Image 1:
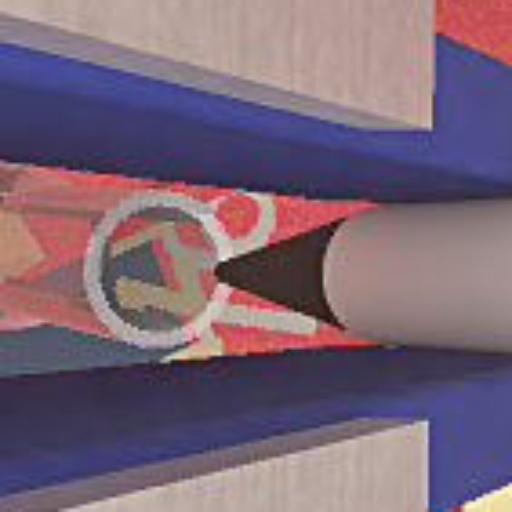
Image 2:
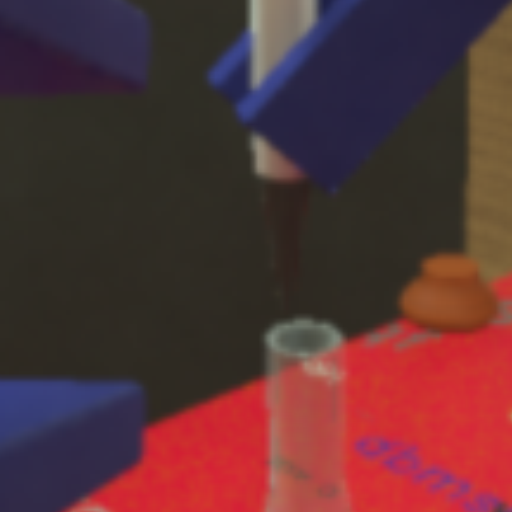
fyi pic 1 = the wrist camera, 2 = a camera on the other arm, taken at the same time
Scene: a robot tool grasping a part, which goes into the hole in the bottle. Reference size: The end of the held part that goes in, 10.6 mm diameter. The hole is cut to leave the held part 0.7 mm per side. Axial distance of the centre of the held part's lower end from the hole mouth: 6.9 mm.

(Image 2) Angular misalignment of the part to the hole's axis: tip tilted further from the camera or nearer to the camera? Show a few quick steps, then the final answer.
If it were straight, the part would be seen about 64° from end-on
It's seen about 61° from end-on
Its rear end leans 64 - 61 = 3° nearer to the camera, so its tip points further from the camera
=> further
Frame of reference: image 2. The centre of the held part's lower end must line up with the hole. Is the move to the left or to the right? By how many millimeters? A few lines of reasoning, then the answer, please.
Tip at (286,310), hole at (304,338)
Gap along the axis ≈ 6.9 mm
Pushed straight in, it lands at (287,342)
Its miss has a component of 17.0 px to the left
Scale that way ≈ 5.13 px/mm
Offset = 17.0 / 5.13 = 3.3 mm
=> right, 3.3 mm
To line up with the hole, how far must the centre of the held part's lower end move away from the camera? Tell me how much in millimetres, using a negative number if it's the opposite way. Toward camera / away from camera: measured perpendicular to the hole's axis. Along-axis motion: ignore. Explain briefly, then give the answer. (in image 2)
Image 2: tip at (286,310), hole at (304,338)
Image 1: tip at (225,272), hole at (160,269)
Let g be the gap along the axis, d the offset away from image 2's camera, and s the offset to the right in image 2
s ≈ -3.3 mm
In image 2 it looks 5.6 mm out along the axis: 0.89 g + 0.45 d = 5.6
In image 1 it looks -0.7 mm across the axis (down is positive): 0.99 d - 0.17 s = -0.7
Solving: g = 6.9 mm, d = -1.3 mm
=> 1.3
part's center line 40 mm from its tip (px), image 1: (443,274)
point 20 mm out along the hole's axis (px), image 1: (248,283)
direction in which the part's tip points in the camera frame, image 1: [-0.56, 0.00, 0.83]
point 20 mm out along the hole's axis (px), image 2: (302,246)
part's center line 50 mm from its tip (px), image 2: (283,71)
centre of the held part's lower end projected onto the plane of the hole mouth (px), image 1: (196,267)
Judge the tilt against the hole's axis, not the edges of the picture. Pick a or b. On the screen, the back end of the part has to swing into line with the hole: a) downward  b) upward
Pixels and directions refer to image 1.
a
